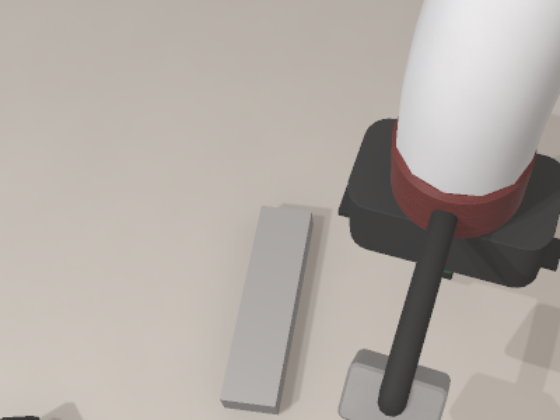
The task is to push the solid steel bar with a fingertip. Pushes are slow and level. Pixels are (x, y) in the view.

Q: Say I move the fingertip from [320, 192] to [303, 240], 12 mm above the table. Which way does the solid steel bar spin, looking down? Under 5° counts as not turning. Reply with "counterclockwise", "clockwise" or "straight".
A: straight
